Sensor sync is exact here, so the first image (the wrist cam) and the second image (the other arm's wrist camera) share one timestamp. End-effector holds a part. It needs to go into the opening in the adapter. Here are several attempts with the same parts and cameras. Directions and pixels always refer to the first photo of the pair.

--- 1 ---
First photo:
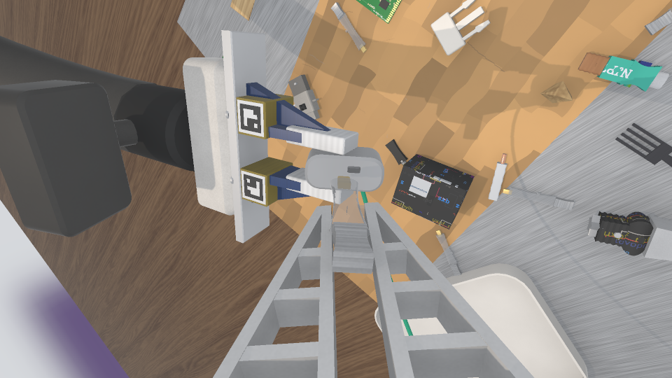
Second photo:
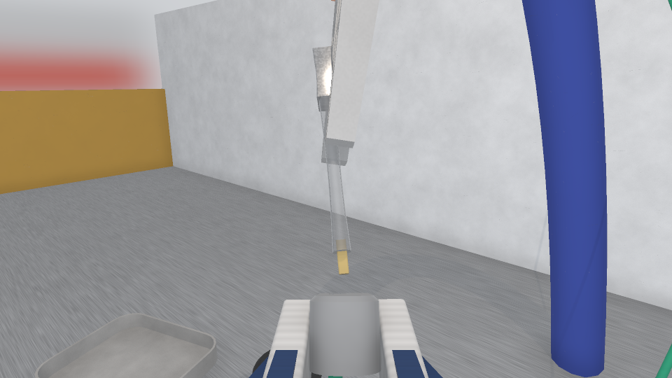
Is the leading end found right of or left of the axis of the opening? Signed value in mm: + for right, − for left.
-4.5

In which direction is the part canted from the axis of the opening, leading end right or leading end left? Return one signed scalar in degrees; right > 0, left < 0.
-2

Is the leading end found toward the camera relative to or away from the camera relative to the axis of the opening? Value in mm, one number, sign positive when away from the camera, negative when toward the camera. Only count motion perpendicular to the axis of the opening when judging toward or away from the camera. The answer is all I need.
2.0

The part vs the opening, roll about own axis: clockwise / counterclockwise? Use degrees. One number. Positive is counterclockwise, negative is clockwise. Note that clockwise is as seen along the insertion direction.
-1

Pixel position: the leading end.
(343, 179)

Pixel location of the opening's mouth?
(353, 169)

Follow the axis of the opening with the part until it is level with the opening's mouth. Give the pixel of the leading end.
(343, 174)

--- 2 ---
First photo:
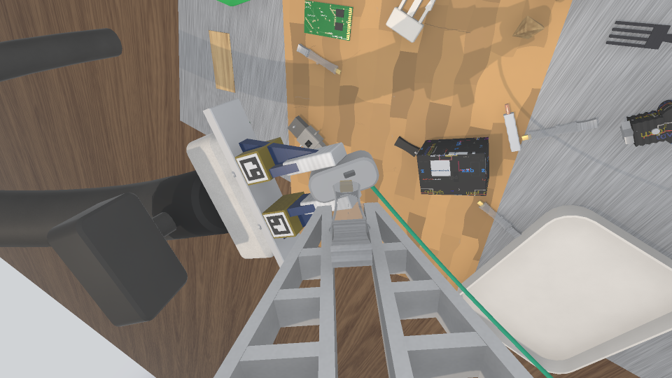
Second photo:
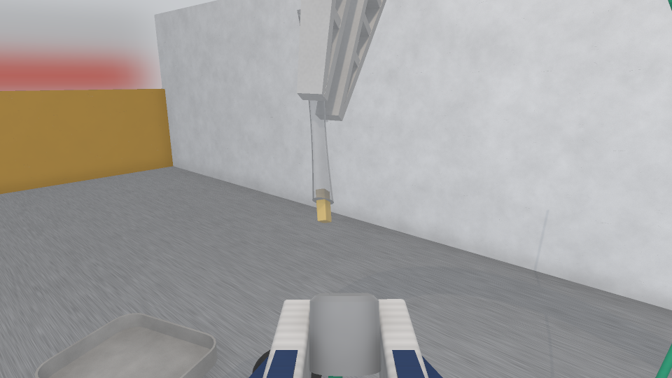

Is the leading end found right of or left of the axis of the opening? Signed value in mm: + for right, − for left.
-2.1

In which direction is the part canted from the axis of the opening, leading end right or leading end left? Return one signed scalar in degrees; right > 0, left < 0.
1

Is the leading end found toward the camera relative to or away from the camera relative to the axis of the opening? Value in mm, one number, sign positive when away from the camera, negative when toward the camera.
-2.3

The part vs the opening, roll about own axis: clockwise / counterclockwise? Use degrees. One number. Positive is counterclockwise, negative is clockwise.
-16

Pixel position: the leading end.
(346, 183)

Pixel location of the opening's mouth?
(349, 174)

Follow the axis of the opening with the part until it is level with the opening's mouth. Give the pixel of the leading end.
(344, 170)

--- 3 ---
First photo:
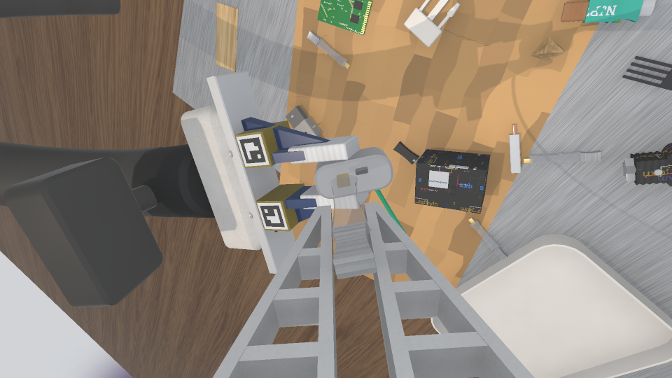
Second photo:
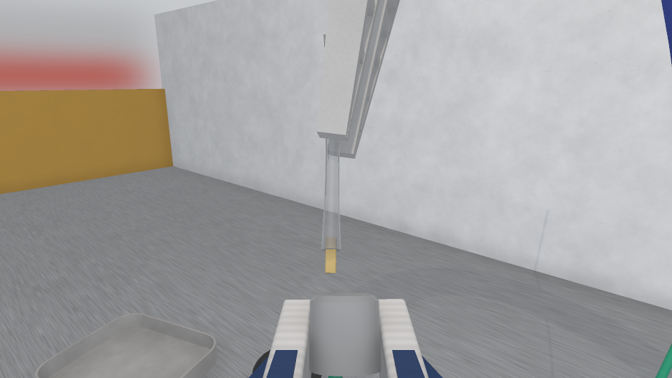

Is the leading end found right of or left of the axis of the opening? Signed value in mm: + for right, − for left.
-8.3

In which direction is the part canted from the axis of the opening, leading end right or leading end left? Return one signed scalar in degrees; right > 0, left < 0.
0

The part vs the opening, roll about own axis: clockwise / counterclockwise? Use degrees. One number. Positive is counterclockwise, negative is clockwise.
0

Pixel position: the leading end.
(342, 176)

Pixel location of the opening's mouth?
(361, 170)

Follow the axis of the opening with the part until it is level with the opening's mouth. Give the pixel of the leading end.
(342, 173)

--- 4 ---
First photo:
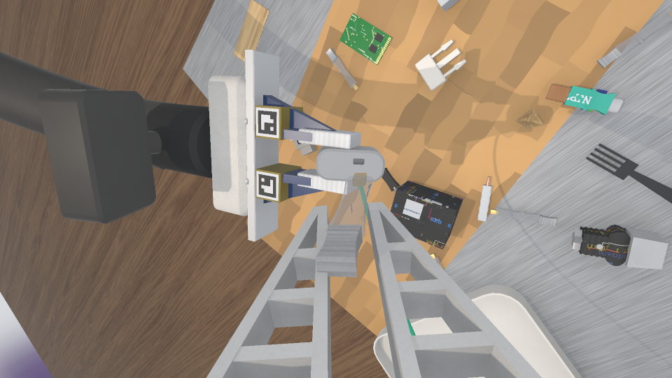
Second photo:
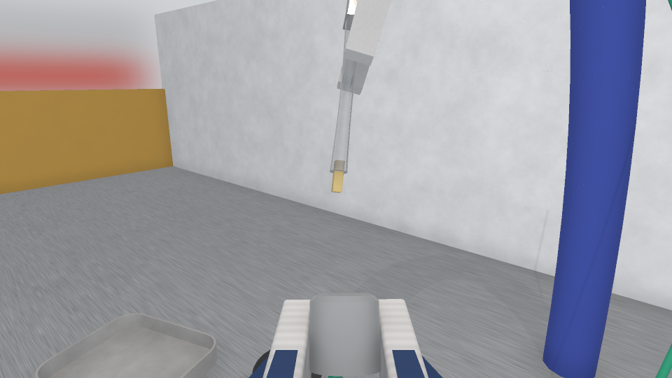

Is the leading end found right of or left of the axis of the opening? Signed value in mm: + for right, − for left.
-1.4

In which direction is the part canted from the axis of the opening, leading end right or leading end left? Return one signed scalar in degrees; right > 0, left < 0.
10

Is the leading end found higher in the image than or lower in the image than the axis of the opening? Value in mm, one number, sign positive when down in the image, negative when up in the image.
0.6

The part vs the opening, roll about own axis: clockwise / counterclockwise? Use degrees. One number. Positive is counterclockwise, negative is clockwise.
7

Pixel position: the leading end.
(360, 175)

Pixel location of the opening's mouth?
(358, 161)

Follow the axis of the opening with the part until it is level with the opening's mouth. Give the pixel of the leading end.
(355, 162)

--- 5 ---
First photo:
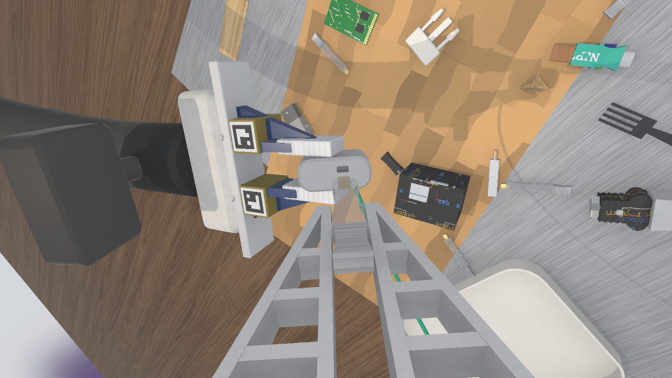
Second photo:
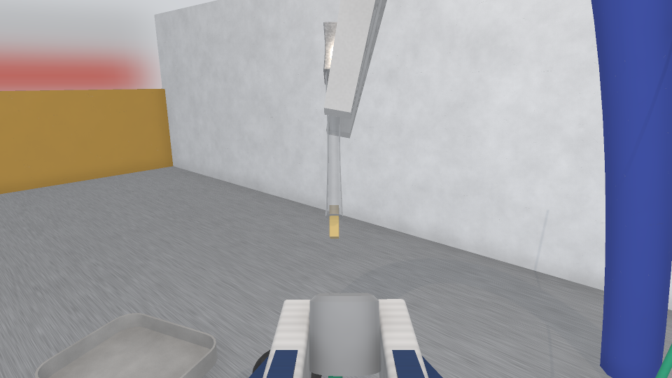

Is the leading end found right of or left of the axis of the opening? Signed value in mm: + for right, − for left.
0.0

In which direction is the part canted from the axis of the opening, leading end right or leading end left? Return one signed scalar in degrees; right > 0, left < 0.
0

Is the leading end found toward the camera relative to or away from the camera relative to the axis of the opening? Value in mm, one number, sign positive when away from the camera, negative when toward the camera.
0.0

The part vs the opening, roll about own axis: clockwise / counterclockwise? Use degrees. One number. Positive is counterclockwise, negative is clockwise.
0

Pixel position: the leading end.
(343, 179)

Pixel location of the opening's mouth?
(342, 169)

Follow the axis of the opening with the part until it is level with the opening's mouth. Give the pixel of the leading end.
(342, 169)

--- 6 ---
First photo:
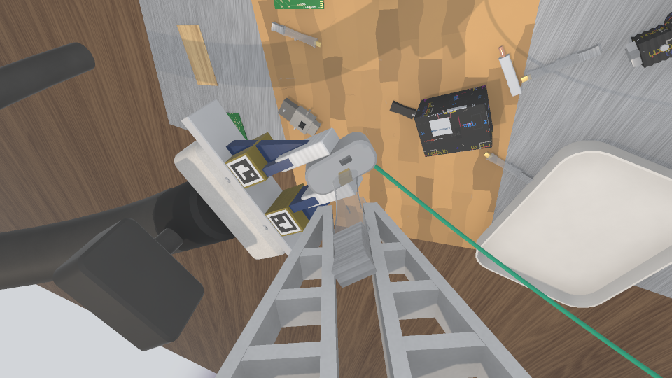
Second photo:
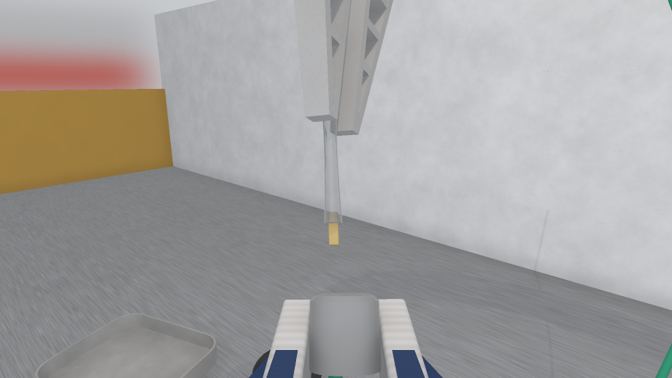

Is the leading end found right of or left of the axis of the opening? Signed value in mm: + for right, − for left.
-1.7

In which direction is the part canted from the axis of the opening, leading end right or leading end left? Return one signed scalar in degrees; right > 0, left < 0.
3

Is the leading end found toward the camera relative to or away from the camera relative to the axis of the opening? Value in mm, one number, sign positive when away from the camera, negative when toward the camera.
0.5

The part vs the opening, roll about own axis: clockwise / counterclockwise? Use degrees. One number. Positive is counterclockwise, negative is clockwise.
-1

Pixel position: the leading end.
(344, 172)

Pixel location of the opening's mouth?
(345, 160)

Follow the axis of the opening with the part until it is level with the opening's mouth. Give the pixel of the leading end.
(342, 162)
